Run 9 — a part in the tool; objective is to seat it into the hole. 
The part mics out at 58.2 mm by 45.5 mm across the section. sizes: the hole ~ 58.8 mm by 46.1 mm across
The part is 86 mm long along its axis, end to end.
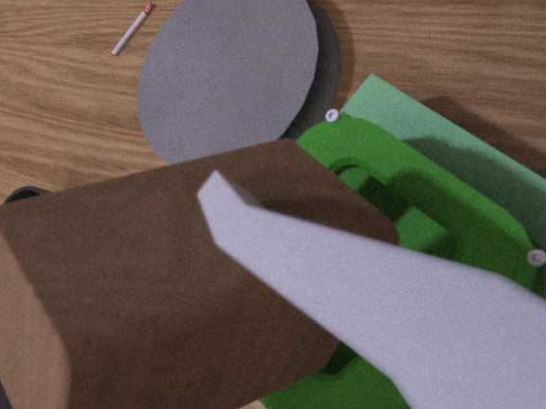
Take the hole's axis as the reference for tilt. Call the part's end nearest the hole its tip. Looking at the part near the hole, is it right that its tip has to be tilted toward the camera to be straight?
No
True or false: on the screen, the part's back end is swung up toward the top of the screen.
False
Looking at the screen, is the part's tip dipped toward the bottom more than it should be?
No
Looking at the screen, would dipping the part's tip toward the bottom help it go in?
Yes
